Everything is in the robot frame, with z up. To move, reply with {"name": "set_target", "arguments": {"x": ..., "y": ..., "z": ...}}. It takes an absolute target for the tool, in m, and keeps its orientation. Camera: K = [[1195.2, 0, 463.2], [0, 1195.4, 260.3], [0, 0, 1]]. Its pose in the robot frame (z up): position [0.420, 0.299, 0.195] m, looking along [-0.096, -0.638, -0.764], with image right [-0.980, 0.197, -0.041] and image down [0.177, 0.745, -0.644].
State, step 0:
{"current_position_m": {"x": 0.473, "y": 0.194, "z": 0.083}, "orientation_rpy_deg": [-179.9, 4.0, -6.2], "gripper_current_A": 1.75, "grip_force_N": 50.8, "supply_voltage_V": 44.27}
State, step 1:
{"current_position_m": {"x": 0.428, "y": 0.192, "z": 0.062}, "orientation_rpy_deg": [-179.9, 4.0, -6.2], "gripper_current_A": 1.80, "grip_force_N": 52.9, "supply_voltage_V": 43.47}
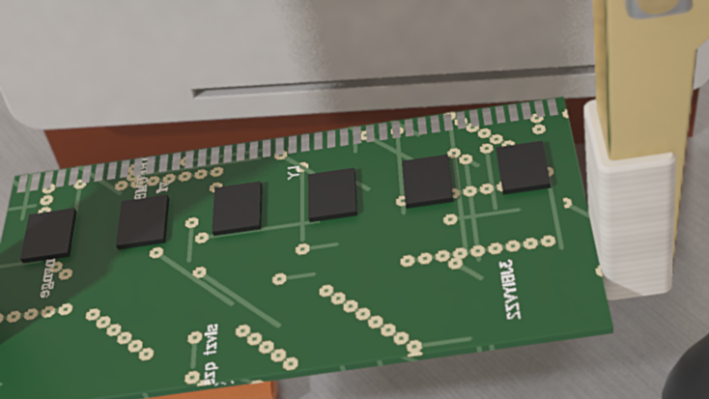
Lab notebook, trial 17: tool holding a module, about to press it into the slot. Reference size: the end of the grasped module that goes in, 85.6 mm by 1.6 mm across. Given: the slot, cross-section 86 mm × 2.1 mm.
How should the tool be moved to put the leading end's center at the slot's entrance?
{"name": "set_target", "arguments": {"x": 0.402, "y": 0.163, "z": 0.044}}
